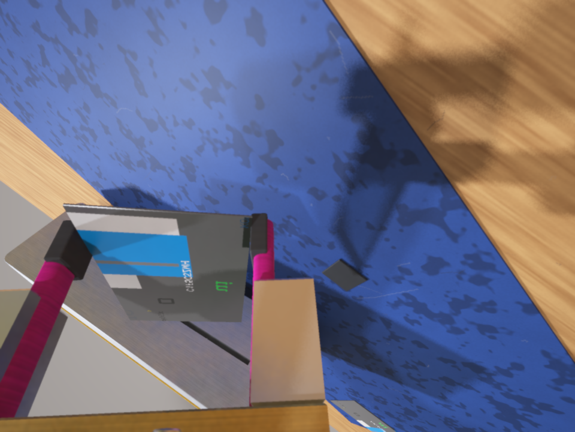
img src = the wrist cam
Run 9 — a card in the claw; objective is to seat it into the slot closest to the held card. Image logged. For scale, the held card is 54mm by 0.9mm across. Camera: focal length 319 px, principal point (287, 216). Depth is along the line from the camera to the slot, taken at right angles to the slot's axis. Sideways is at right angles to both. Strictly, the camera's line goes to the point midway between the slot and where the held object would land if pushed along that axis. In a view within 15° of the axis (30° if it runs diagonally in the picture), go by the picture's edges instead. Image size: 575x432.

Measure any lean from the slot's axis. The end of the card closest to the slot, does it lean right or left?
It leans left.

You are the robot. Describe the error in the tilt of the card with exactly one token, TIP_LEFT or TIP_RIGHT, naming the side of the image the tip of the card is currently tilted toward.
TIP_LEFT

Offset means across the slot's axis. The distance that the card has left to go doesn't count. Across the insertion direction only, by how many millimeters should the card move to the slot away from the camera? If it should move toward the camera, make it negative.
+3.3 mm

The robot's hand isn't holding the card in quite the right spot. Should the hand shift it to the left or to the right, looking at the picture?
It should shift it to the right.

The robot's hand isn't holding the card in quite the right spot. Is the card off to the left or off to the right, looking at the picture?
It's off to the left.

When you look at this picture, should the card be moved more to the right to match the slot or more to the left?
right

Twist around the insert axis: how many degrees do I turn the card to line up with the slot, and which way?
32°, clockwise
